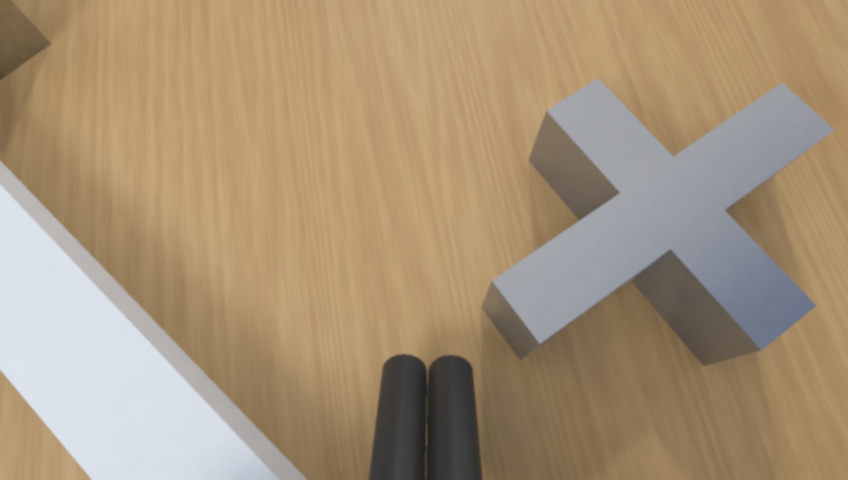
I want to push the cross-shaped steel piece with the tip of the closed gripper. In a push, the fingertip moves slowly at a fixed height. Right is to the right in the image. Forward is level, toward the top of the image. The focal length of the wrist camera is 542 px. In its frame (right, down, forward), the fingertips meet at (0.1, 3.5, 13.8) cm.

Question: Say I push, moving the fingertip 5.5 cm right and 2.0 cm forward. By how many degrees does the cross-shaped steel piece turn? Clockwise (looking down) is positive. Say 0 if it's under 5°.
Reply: -22

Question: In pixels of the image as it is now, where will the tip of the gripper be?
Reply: (633, 299)

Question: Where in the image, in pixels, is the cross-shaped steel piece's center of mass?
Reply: (650, 222)

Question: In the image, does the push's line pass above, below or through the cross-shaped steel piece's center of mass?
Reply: Below it
